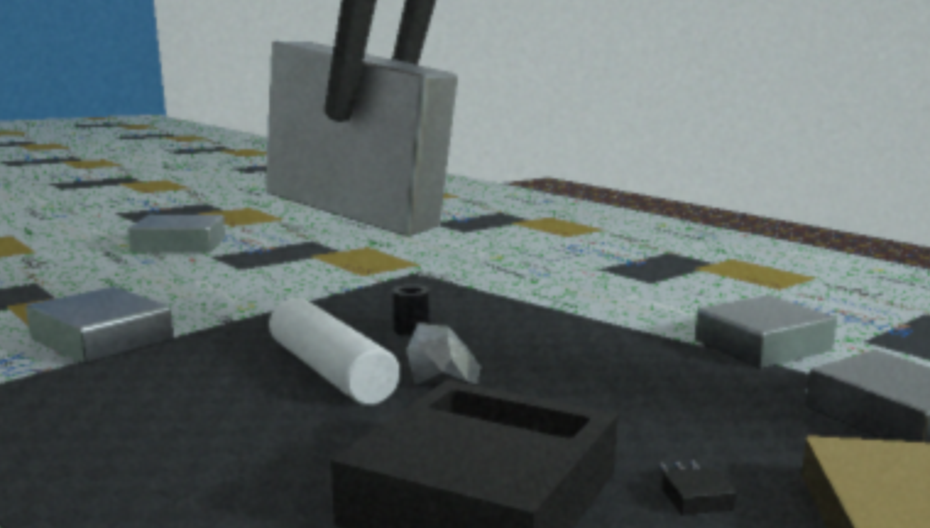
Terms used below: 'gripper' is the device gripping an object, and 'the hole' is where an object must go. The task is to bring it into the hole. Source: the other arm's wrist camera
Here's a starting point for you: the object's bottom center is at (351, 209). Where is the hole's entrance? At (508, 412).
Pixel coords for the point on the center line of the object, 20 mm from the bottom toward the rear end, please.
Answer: (357, 133)
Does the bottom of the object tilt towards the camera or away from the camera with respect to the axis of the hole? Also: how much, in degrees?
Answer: 4° away
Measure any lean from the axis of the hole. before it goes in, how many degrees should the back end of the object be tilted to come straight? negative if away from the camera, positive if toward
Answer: -4°
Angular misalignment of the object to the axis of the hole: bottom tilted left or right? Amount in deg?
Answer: 7° left
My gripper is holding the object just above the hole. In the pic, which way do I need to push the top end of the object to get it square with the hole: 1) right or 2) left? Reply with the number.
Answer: 2
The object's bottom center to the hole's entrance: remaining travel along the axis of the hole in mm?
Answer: 62.4 mm
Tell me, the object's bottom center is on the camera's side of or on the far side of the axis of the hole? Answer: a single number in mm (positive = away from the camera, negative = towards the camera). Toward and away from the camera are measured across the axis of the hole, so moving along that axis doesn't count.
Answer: -7.0
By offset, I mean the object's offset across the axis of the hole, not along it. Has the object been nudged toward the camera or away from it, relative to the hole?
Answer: Toward it
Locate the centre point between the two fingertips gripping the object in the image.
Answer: (365, 115)
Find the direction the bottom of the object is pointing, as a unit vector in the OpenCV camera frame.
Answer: [-0.15, 0.91, 0.38]
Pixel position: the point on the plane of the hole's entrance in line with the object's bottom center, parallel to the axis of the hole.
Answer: (360, 425)
